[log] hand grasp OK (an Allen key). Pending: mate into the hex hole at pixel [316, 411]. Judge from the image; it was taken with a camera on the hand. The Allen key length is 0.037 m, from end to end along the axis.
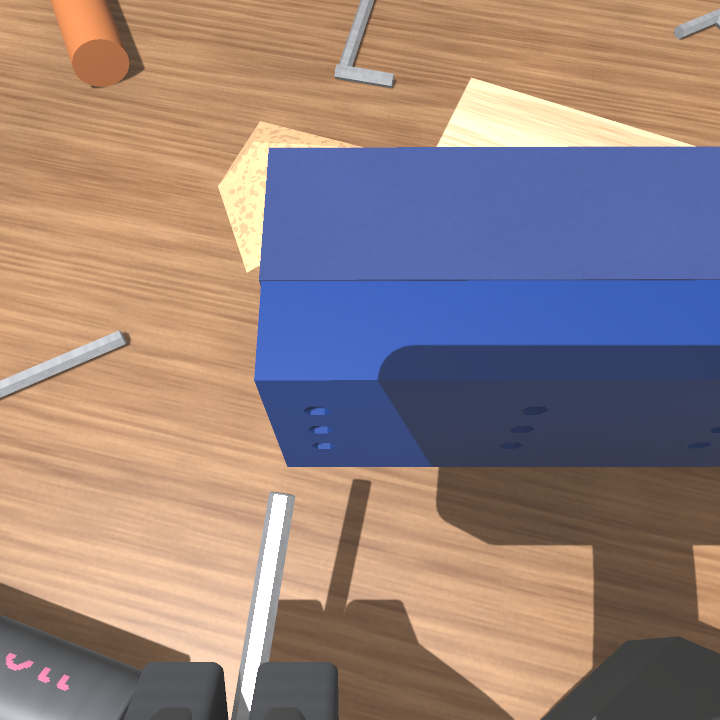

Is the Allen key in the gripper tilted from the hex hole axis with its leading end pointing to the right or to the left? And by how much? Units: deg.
7° right
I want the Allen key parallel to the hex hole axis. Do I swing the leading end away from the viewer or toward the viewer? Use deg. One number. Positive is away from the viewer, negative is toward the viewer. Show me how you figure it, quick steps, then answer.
If it were straight, the Allen key would be seen about 77° from end-on
It's seen about 92° from end-on
Its tail end leans 92 - 77 = 15° away from the viewer, so its leading end points toward the viewer
Final answer: 15
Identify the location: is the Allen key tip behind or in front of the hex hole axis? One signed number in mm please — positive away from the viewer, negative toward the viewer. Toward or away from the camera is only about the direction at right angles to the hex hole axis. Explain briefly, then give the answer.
Leading end at [282, 493], hex hole at [316, 411]
Gap along the axis ≈ 11.5 mm
Pushed straight in, it lands at [286, 408]
Its miss has a component of 1.4 px toward the viewer
Scale that way ≈ 2.56 px/mm
Offset = 1.4 / 2.56 = 0.5 mm
Final answer: -0.5
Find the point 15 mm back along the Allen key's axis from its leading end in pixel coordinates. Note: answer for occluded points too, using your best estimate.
[262, 615]
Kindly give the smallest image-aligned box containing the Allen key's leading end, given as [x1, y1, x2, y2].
[270, 491, 295, 495]
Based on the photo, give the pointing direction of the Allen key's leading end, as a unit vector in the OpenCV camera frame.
[0.15, -0.97, 0.17]
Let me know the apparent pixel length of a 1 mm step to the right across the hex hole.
7.3
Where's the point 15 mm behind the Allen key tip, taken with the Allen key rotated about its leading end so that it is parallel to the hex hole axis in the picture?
[276, 618]
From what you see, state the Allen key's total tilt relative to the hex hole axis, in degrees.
17
